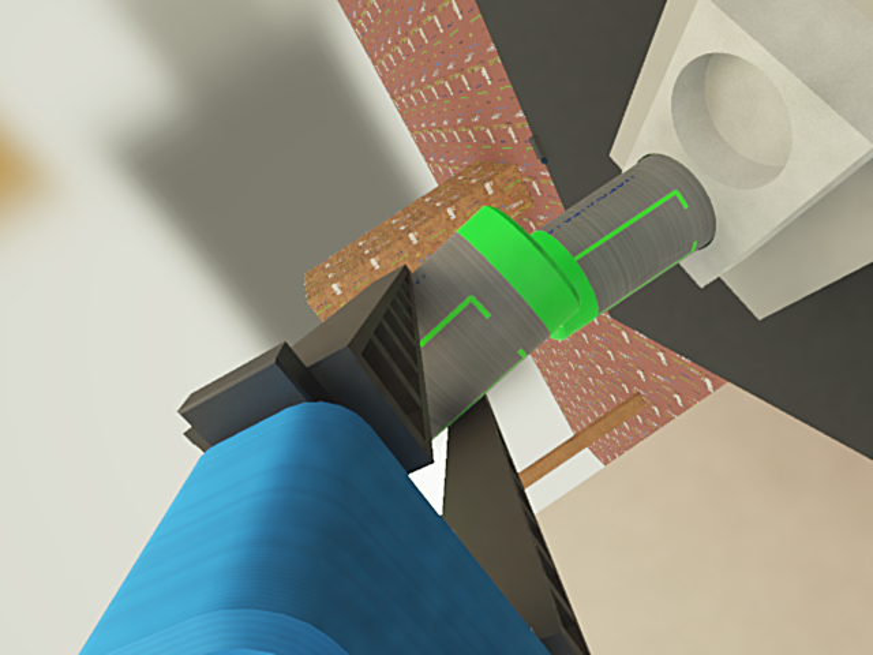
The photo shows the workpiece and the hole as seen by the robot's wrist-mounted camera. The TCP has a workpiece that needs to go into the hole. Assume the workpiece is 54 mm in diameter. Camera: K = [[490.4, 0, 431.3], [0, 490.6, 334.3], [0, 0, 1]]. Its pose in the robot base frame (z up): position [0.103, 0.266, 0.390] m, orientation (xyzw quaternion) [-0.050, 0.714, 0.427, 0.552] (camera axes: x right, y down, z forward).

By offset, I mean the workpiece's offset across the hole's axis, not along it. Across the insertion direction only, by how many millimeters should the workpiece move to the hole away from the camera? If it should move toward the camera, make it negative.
+2 mm
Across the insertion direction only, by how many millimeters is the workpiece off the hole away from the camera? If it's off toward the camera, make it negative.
-2 mm
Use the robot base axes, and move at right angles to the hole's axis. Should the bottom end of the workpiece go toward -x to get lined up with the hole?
No
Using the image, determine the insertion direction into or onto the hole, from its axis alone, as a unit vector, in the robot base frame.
[0.00, 0.00, -1.00]
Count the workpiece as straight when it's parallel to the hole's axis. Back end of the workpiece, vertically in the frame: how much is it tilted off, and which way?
9°, down
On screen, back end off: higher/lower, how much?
Lower, 9°
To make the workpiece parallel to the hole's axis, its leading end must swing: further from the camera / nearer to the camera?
Further
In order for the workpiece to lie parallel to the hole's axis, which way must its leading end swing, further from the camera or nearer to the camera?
Further
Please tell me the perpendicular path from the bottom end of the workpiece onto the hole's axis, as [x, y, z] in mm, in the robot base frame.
[2.3, 1.0, 0.0]
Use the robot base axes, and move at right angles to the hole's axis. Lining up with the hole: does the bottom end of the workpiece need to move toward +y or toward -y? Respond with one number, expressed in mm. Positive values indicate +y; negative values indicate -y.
1
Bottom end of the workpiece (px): x=533, y=255
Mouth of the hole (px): x=725, y=125
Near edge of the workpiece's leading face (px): x=544, y=250
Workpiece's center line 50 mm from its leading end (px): x=438, y=343
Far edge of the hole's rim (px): x=685, y=152
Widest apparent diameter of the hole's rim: 145 px
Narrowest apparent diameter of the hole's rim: 111 px
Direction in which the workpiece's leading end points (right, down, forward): [0.73, -0.67, -0.11]
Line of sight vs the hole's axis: 52°
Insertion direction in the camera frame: [0.83, -0.55, 0.02]
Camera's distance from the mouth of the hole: 24.0 cm
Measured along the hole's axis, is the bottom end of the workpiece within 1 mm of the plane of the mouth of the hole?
No
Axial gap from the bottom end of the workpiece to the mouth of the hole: 92 mm
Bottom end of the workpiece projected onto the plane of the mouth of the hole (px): x=730, y=124
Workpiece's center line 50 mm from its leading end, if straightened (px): x=425, y=327
